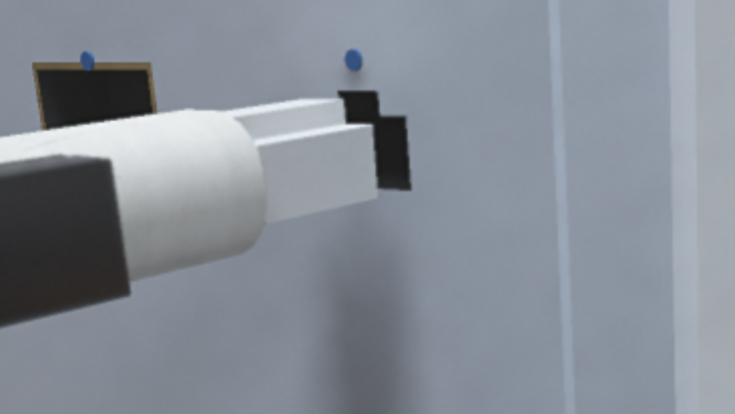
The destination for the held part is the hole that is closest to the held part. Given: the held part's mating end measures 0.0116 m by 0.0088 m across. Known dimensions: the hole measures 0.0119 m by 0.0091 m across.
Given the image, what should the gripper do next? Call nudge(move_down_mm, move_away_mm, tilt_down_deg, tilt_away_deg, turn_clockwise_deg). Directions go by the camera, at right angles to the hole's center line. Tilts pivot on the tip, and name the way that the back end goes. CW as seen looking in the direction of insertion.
nudge(-0.1, 0.0, 0, 2, 0)
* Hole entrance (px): (362, 151)
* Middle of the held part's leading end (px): (330, 159)
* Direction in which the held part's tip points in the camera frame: [0.61, -0.31, 0.73]
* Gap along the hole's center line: 0.0044 m
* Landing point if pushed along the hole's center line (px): (362, 153)
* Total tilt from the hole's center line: 2 deg
